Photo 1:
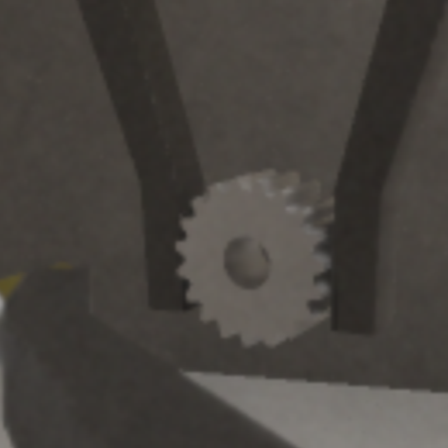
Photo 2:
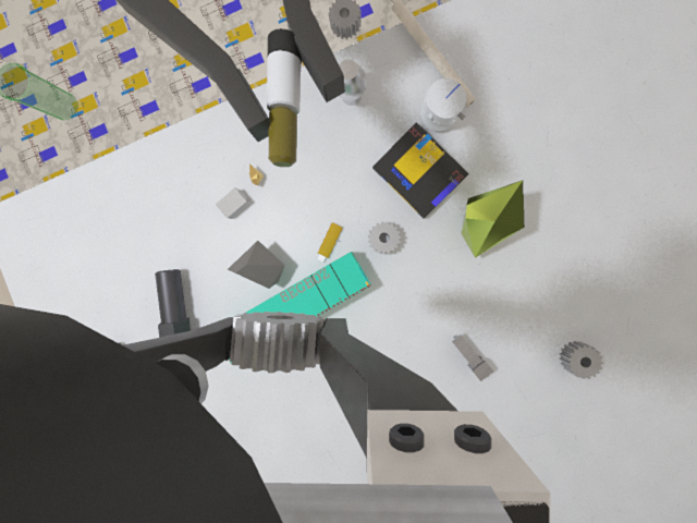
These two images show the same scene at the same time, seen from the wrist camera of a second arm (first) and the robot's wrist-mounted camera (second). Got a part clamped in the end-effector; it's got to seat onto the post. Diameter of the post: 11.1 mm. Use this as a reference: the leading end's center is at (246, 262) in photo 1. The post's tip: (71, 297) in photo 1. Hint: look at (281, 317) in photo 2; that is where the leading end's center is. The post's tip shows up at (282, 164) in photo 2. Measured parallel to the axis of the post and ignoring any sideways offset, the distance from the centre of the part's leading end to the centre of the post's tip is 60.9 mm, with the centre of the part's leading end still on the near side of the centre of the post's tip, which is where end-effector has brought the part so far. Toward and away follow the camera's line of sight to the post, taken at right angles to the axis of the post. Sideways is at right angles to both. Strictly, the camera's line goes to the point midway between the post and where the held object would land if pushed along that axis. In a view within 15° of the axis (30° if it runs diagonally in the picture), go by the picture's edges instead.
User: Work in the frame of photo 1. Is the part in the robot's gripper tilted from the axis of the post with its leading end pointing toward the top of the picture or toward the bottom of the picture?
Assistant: Down
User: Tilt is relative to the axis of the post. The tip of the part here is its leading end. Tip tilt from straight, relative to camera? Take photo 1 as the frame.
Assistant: 3.9° away from the camera.
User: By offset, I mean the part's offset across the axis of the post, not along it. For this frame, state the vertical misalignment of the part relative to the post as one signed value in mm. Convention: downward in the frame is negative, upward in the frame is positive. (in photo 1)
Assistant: -4 mm
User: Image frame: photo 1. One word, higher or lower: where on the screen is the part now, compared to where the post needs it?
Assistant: lower
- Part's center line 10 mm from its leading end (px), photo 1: (268, 253)
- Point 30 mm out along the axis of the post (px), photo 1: (169, 265)
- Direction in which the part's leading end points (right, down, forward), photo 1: [-0.55, 0.05, -0.83]
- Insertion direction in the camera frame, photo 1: [-0.51, 0.00, -0.86]
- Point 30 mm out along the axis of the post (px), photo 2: (281, 240)
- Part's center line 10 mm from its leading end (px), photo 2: (278, 342)
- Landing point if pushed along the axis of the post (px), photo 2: (283, 168)
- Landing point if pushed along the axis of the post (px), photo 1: (74, 326)
